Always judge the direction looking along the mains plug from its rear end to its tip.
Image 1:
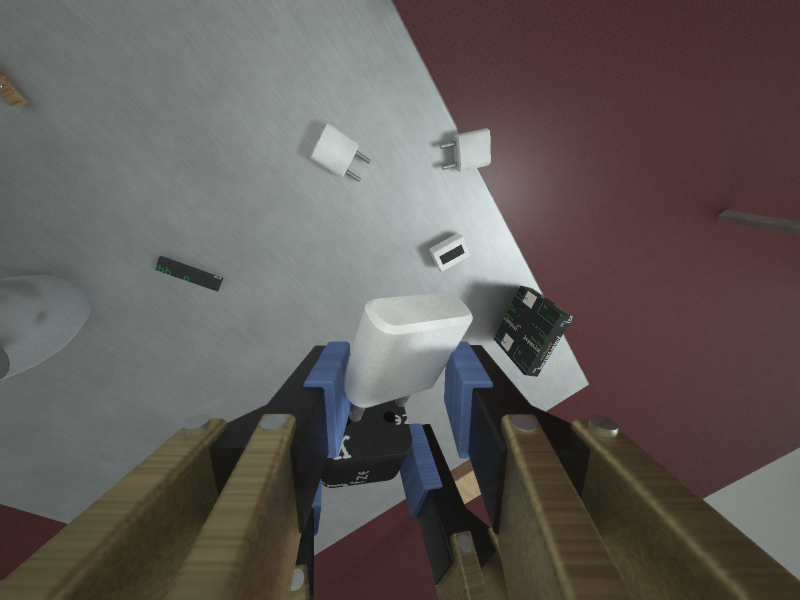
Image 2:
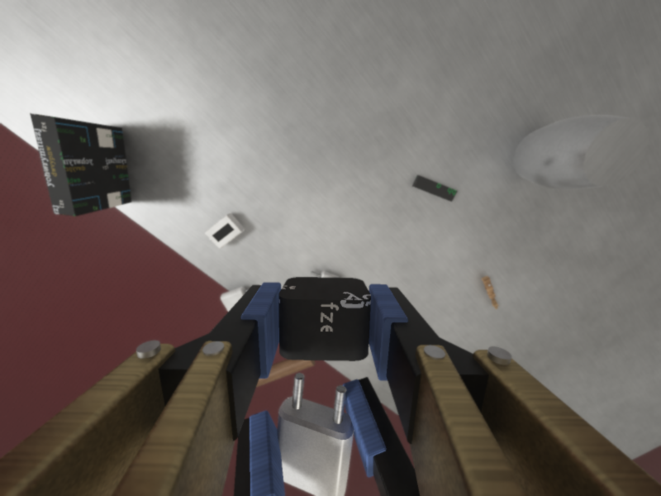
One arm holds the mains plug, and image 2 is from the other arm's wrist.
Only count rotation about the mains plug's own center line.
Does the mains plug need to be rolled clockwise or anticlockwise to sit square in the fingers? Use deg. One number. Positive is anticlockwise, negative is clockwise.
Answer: -29
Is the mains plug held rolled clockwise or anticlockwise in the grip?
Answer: Anticlockwise
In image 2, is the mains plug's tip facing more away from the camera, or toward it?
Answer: Toward
